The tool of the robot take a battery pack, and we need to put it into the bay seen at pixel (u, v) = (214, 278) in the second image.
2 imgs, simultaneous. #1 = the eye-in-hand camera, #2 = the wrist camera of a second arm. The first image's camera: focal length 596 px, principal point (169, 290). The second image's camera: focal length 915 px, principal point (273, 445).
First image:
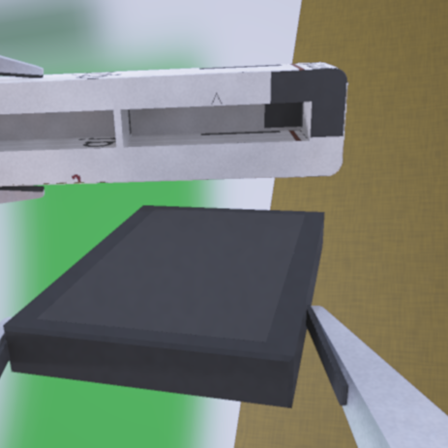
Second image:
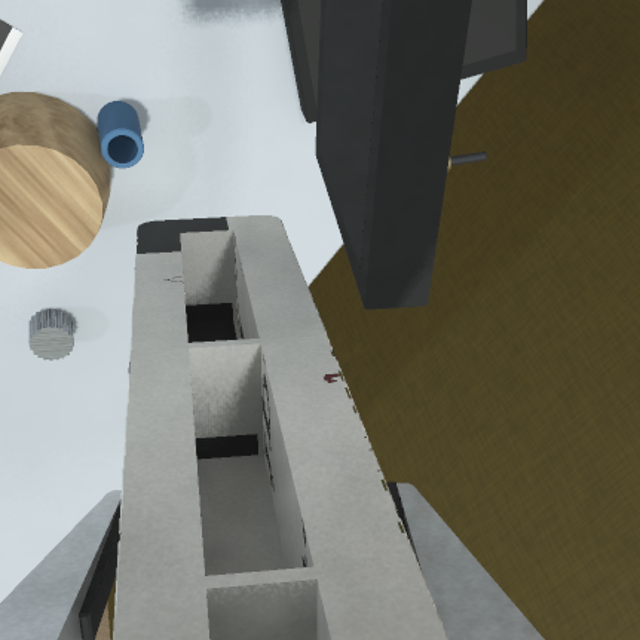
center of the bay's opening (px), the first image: (215, 125)
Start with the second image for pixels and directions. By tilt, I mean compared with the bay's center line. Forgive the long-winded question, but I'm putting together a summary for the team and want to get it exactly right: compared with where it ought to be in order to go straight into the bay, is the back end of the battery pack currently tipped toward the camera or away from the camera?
Toward
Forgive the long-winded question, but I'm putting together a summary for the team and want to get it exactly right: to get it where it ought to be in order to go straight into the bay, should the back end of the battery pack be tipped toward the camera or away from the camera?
Away
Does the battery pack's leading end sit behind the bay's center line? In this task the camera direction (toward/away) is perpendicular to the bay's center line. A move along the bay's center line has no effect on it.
yes
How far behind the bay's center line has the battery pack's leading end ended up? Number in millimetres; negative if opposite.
9
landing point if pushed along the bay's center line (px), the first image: (230, 217)
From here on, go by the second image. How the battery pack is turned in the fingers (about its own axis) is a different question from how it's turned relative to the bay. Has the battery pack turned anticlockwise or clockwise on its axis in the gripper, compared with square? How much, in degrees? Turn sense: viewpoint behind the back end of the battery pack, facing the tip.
0.0°
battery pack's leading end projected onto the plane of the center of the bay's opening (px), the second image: (363, 261)
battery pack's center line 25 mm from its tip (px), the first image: (214, 249)
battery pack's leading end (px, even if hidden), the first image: (230, 224)
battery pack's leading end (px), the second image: (364, 224)
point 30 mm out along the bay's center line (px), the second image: (205, 125)
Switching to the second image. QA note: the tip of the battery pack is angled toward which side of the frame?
Left
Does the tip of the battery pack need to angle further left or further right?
Further right
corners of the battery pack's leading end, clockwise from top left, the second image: (319, 158), (362, 156), (421, 306), (367, 309)
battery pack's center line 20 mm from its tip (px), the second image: (372, 131)
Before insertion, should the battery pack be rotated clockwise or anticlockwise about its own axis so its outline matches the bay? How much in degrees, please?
0.0°
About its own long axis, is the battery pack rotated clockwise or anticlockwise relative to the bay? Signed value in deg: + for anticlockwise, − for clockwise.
0.0
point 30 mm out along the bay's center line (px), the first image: (215, 141)
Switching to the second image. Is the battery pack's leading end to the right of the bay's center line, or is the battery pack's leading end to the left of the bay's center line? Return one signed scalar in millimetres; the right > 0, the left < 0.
31
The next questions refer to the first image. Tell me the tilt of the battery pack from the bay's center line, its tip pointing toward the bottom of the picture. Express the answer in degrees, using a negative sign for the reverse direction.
-0.6
